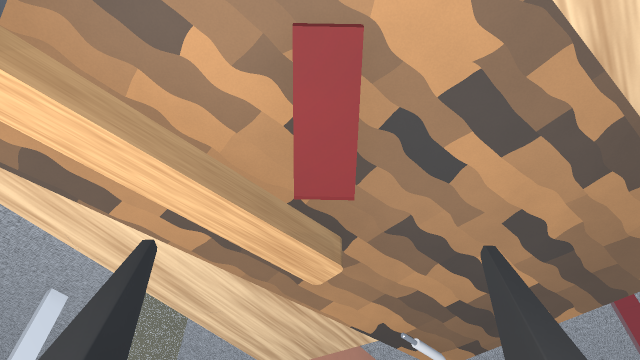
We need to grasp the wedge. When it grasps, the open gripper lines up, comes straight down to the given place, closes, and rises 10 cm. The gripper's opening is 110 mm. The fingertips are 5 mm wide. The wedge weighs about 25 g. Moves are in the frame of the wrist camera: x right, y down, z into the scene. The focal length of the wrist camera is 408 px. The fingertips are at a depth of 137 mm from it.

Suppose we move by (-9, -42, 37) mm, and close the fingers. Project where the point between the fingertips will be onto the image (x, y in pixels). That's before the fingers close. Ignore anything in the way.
(297, 133)

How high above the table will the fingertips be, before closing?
13 mm

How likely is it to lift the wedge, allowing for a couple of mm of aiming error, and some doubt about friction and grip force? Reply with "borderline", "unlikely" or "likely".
likely
